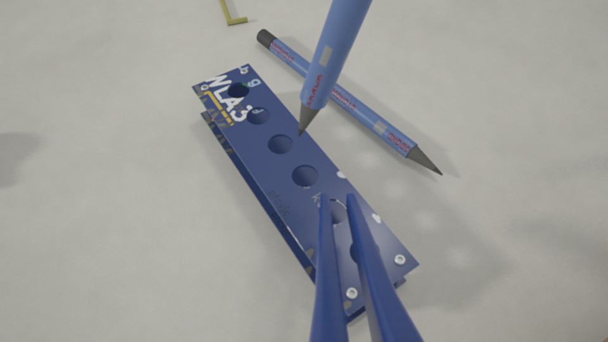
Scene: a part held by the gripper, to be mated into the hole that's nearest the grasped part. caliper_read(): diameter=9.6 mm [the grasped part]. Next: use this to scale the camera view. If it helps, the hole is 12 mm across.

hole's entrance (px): (305, 175)
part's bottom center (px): (299, 135)
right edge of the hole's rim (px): (318, 175)
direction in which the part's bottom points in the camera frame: [-0.25, 0.54, 0.81]
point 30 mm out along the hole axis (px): (306, 132)
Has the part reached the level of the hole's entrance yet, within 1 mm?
no
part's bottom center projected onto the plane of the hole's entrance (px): (299, 177)
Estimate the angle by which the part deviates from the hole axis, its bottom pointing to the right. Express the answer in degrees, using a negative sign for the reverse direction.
-14
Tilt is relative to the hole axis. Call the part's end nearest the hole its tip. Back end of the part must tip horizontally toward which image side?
Left
